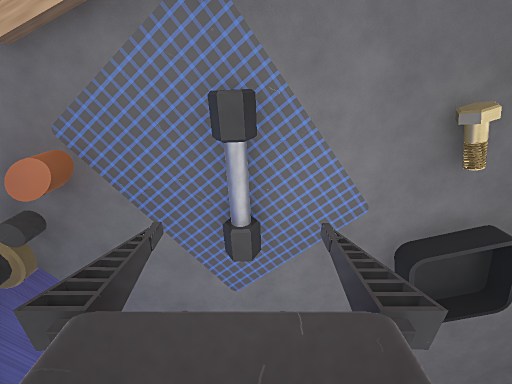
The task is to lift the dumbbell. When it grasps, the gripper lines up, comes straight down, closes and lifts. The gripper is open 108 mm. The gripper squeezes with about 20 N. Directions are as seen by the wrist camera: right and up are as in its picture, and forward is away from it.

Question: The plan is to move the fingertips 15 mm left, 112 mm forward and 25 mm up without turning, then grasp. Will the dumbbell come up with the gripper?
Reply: Yes

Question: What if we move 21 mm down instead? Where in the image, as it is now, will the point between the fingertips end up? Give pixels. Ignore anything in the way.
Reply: (242, 259)

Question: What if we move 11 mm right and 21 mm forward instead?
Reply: (258, 224)
